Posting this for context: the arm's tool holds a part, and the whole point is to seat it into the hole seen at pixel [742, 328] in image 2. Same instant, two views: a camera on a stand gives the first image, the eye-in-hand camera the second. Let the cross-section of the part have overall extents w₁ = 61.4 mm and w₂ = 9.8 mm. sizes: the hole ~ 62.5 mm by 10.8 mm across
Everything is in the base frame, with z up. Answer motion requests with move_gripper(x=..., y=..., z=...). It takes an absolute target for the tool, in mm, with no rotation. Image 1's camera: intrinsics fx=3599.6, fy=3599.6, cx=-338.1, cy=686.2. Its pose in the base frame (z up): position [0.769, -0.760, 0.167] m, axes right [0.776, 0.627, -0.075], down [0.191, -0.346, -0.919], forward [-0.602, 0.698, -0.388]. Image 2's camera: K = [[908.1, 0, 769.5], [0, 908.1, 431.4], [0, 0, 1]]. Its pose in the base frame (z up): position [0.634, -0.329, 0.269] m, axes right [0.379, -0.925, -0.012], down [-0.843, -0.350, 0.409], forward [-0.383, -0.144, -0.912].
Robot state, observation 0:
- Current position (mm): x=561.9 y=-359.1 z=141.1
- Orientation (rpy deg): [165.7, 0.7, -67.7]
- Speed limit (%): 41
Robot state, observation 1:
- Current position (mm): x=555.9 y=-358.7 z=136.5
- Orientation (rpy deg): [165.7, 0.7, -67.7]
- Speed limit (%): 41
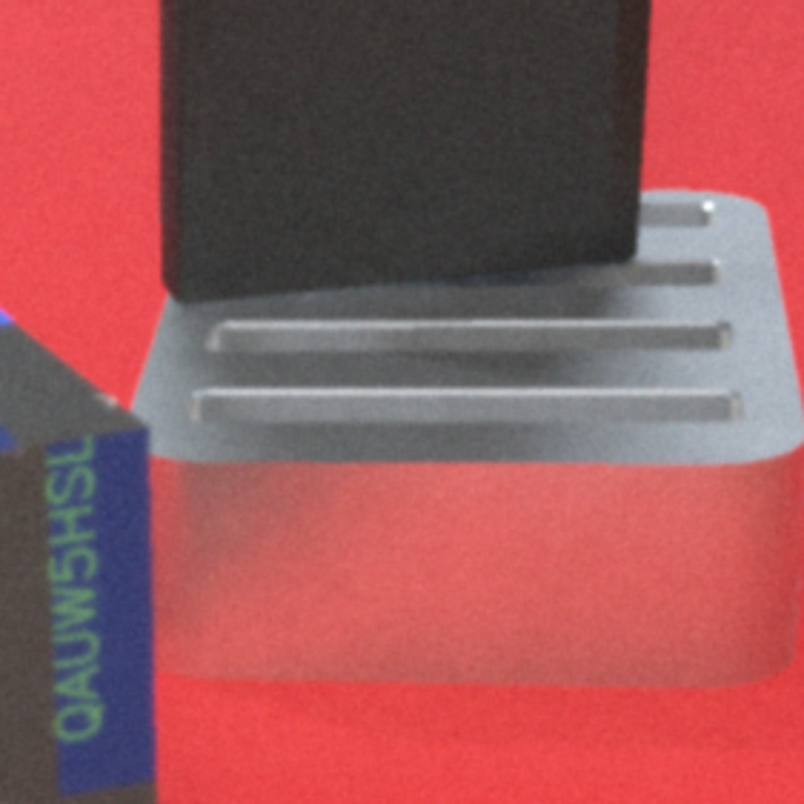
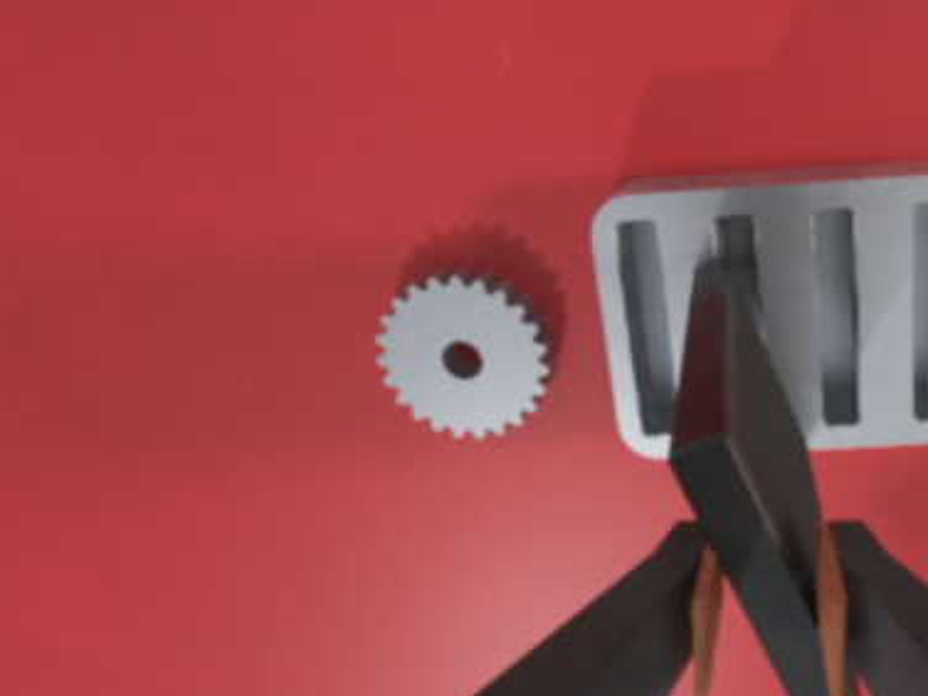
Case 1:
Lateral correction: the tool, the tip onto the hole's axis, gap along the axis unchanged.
move_gripper(x=563.2, y=-352.6, z=136.5)
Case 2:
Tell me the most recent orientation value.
[165.7, 0.7, -67.7]
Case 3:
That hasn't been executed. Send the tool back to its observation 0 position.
move_gripper(x=561.9, y=-359.1, z=141.1)
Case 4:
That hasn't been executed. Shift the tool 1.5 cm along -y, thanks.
move_gripper(x=555.9, y=-373.7, z=136.5)
